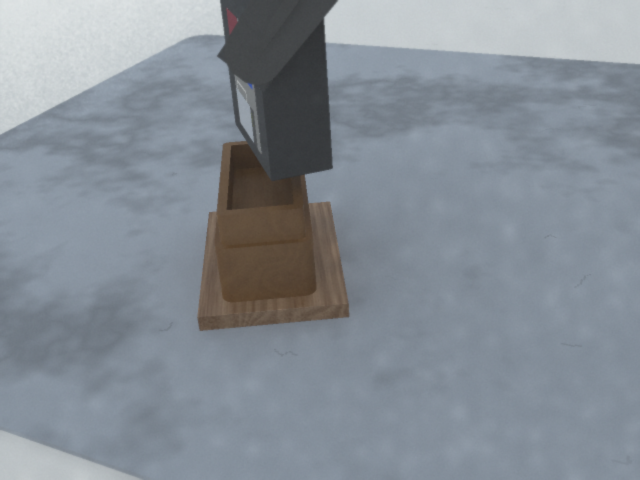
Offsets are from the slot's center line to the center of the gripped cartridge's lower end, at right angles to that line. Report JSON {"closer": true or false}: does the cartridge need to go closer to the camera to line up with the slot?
{"closer": true}
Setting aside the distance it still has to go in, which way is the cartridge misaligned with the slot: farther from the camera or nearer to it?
Farther
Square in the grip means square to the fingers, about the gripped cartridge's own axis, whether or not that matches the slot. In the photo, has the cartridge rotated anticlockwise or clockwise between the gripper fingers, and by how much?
It has rotated 30.2° anticlockwise between the fingers.
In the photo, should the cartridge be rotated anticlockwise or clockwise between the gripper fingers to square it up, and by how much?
It should be rotated 30.2° clockwise between the fingers.
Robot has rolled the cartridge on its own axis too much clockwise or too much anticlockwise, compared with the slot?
anticlockwise
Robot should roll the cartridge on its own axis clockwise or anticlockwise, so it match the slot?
clockwise
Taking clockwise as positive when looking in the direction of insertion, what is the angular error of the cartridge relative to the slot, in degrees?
-14.1°
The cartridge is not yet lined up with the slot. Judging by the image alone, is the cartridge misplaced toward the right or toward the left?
Toward the right
